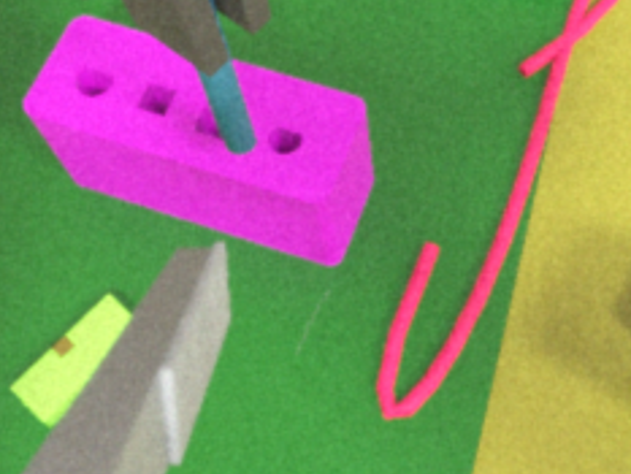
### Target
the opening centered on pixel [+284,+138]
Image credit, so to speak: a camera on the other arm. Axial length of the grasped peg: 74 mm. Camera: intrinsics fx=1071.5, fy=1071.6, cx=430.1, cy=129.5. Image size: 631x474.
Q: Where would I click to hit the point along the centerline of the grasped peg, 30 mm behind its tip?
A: [221, 84]
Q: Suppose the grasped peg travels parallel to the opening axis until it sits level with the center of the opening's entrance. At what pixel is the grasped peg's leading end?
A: [249, 164]
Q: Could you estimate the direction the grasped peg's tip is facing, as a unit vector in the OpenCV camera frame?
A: [0.00, 0.47, 0.88]
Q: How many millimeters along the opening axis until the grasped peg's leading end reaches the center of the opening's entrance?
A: 15.3 mm
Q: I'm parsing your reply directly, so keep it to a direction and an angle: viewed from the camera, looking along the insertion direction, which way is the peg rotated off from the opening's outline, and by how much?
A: clockwise 19°
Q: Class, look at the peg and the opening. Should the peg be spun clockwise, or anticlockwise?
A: anticlockwise
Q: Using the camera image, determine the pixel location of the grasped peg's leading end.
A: [240, 140]
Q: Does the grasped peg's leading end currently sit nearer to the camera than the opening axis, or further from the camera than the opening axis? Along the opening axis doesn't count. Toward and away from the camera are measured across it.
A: nearer
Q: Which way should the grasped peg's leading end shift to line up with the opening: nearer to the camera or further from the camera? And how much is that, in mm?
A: further, 4.7 mm
